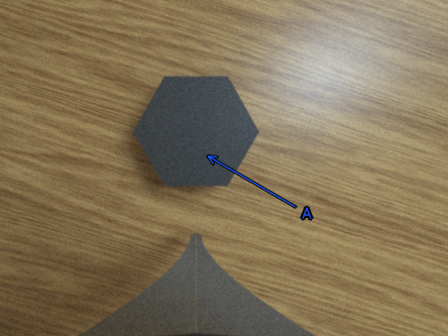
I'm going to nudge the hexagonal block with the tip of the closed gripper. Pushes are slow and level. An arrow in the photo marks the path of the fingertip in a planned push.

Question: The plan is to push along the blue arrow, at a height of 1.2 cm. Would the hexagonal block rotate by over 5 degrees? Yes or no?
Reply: Yes
